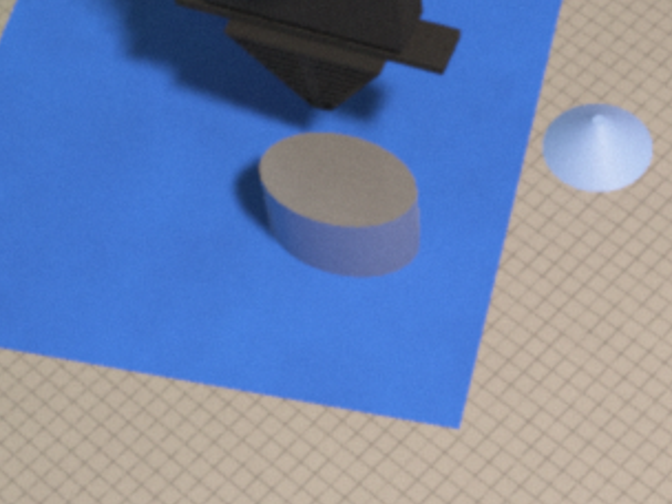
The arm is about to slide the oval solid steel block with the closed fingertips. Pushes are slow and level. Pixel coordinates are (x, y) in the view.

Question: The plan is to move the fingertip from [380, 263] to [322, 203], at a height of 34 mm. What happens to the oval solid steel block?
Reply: It slides, and turns clockwise by about 25° (seen from above).
